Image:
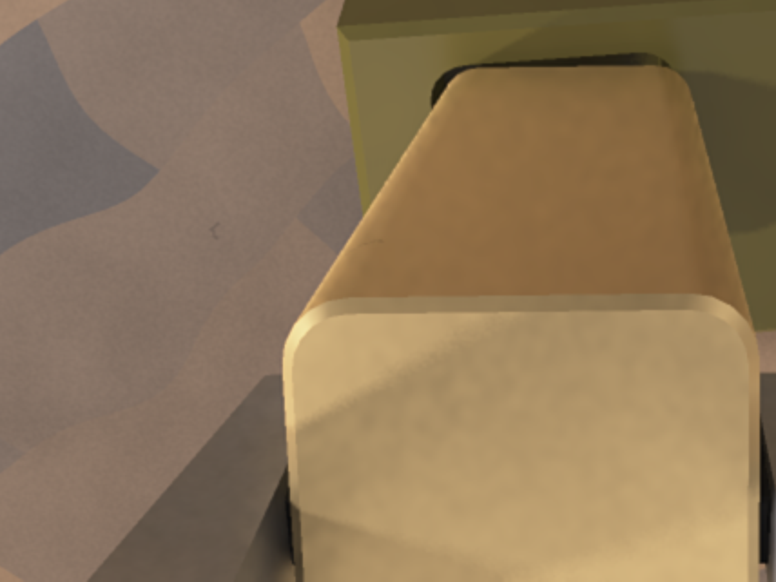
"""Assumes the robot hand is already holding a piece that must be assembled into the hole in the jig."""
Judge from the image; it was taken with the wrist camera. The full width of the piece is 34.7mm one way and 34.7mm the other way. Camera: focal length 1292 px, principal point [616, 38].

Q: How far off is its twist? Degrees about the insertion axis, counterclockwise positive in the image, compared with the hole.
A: -2
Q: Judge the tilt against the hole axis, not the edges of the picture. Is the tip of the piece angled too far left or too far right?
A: Too far right
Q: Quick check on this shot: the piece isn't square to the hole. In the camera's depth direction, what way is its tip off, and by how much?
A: Away from the camera, 14°
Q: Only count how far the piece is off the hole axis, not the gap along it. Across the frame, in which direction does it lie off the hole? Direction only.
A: right
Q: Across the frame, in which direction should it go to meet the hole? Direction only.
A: left
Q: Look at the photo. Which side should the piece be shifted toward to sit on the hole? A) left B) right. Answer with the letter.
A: A
